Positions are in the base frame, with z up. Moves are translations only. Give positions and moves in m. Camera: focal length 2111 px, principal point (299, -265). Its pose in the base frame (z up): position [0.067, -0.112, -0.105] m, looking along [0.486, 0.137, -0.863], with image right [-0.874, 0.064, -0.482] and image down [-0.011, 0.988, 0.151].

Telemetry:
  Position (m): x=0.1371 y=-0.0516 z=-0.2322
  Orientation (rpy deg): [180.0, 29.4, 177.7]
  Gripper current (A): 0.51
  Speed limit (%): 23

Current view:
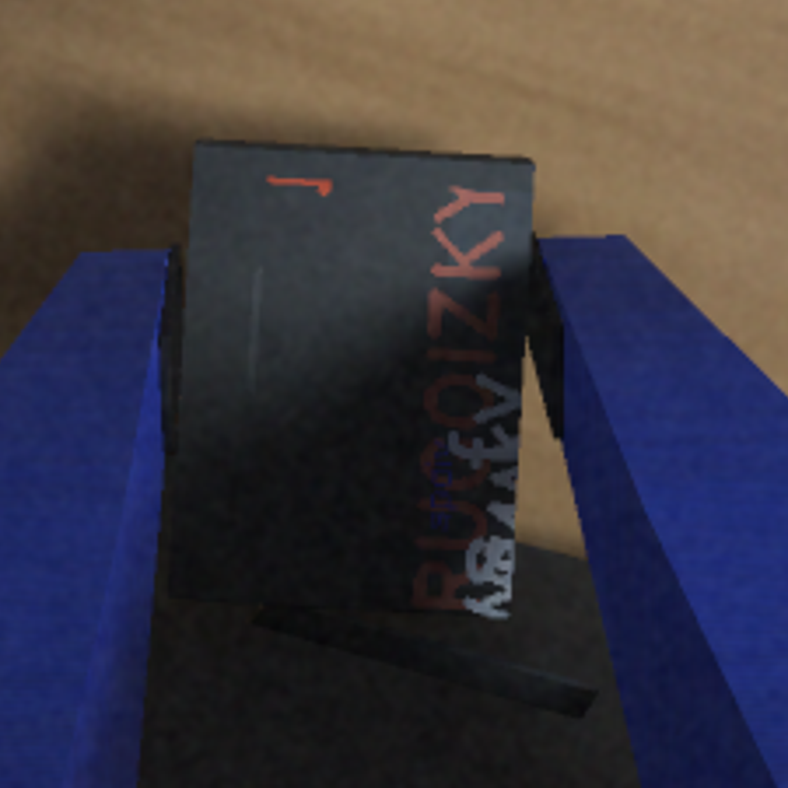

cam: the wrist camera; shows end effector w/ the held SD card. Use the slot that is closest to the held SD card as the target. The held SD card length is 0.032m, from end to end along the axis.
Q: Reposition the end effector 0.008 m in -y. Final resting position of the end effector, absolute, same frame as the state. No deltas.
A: x=0.1371 y=-0.0596 z=-0.2322
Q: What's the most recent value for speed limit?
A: 23%
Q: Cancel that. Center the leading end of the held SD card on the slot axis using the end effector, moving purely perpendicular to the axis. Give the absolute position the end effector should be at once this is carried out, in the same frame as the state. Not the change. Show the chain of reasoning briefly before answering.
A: Now at x=0.1371 y=-0.0516 z=-0.2322
Move by x=-0.0056 y=0.0002 z=-0.0011
x: 0.1371 - 0.0056 = 0.1315
y: -0.0516 + 0.0002 = -0.0514
z: -0.2322 - 0.0011 = -0.2333
Answer: x=0.1315 y=-0.0514 z=-0.2333
